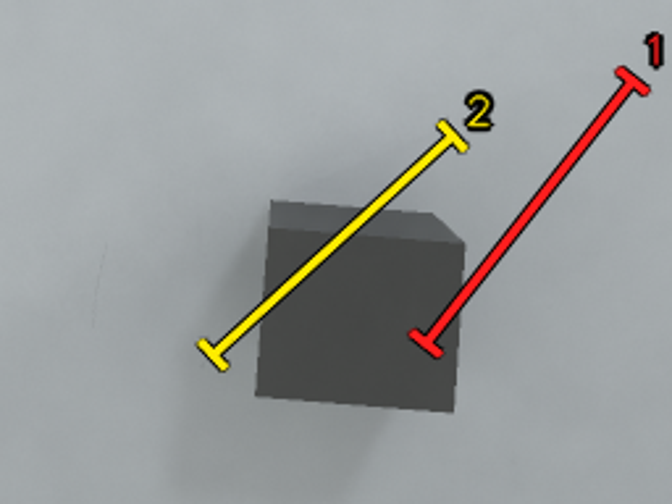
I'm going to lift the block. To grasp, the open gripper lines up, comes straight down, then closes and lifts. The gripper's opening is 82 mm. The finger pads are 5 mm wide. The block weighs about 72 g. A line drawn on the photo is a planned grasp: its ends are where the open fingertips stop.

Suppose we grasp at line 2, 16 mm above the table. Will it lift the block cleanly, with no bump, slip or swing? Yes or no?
No
